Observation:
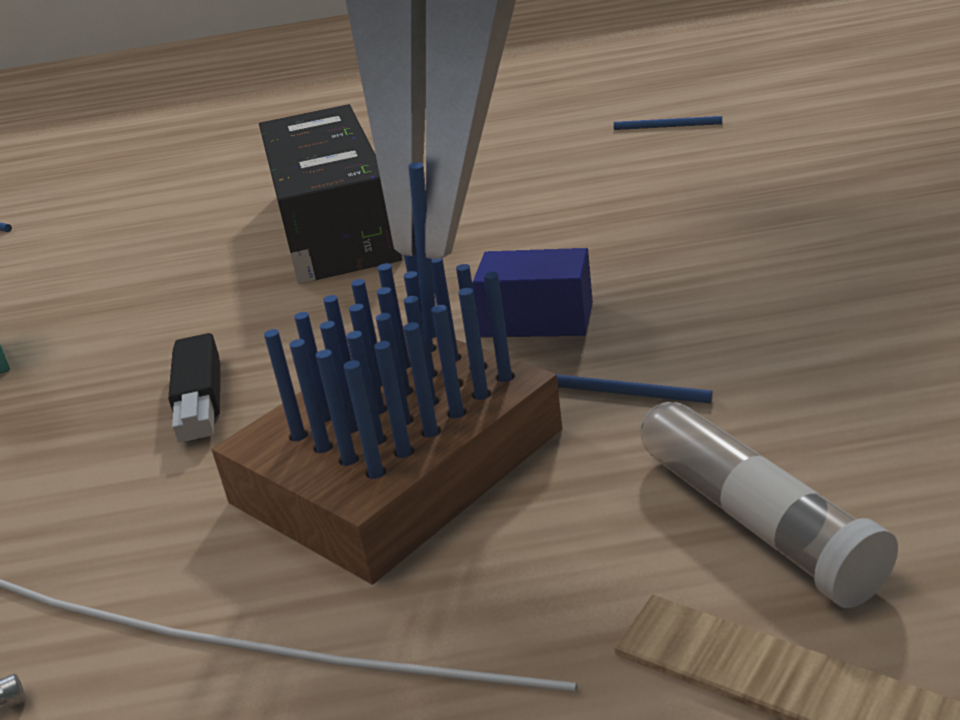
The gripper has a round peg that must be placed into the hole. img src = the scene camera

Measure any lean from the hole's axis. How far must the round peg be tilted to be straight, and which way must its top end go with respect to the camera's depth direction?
2 degrees, top end away from the camera
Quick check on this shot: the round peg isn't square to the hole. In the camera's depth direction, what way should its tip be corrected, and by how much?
Toward the camera, 2°
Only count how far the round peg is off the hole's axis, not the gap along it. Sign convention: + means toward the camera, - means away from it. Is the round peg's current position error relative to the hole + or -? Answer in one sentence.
The error is -.
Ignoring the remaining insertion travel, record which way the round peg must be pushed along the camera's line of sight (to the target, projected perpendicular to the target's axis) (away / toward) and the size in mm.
Toward, 2 mm
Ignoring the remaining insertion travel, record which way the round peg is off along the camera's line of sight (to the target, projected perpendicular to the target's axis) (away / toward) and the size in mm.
Away, 2 mm
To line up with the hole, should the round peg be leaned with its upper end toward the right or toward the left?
Its upper end should be leaned toward the left.
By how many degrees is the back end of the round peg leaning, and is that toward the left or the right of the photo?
4°, toward the right.
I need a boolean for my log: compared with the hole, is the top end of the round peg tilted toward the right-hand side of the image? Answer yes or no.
yes
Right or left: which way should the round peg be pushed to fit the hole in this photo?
It should be pushed to the right.
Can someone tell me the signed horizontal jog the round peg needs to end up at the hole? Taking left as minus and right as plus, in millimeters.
+4 mm
